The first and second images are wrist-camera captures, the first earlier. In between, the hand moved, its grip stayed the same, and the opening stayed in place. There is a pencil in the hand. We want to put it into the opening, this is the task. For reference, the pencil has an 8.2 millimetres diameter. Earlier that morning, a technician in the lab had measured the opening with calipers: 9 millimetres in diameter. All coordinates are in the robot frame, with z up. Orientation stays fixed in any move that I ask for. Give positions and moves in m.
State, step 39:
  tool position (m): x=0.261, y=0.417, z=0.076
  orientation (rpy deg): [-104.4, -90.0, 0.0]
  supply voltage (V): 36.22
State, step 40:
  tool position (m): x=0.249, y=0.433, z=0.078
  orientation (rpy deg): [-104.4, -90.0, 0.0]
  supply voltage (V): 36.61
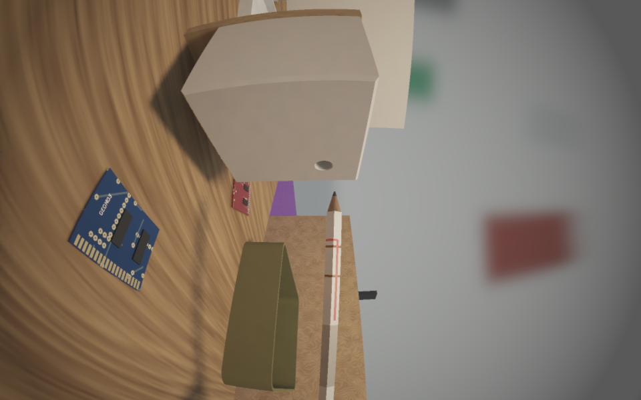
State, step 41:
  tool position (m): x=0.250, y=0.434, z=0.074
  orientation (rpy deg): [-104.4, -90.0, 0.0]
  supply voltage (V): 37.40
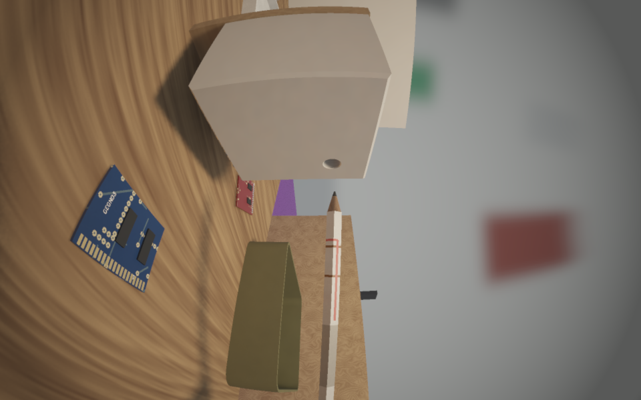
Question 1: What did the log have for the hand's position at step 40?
x=0.249, y=0.433, z=0.078
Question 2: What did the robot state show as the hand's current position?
x=0.250, y=0.434, z=0.074
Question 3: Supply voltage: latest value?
37.40 V
